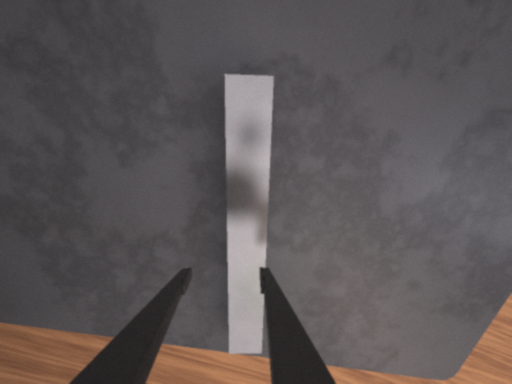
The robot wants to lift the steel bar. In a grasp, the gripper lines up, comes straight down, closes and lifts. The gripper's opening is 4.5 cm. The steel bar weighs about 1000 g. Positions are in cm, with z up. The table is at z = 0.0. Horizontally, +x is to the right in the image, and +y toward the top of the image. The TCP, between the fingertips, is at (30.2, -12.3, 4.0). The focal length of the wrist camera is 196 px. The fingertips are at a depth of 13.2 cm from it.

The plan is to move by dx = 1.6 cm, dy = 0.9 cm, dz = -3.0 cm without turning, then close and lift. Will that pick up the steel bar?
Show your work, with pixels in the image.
Open fingertips: (221, 237) and (277, 237)
Their height above the table: 1.0 cm
Way in: clear.
The fingers overlap it by 1.0 cm from their tips.
Width at the pads: 2.9 cm
Once gripped, the pads press on it head-on.
Weight: about 1000 g
Center of mass: (247, 236), 0.1 cm horizontally from the middle of where it's gripped
The pads can hold that.
Answer: Yes.

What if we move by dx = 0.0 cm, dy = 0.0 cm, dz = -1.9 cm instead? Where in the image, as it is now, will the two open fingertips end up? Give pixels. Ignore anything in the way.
(198, 255) and (257, 254)
